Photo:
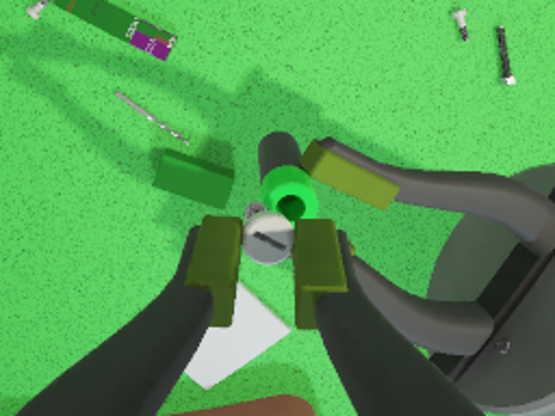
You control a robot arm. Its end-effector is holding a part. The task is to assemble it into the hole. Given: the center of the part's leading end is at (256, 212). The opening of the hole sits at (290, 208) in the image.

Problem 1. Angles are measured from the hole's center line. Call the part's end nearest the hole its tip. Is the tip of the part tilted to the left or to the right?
The tip is tilted to the left.
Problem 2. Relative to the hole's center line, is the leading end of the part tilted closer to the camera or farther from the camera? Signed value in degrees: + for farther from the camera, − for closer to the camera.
5.8
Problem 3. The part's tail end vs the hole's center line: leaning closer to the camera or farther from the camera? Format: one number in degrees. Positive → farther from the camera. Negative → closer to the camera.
-5.8
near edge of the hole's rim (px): (288, 195)
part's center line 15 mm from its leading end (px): (266, 233)
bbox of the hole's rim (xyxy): [275, 194, 305, 221]
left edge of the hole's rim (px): (275, 210)
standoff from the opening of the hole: 2.1 mm
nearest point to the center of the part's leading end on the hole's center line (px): (291, 212)
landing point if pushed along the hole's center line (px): (255, 209)
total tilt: 8.8 degrees
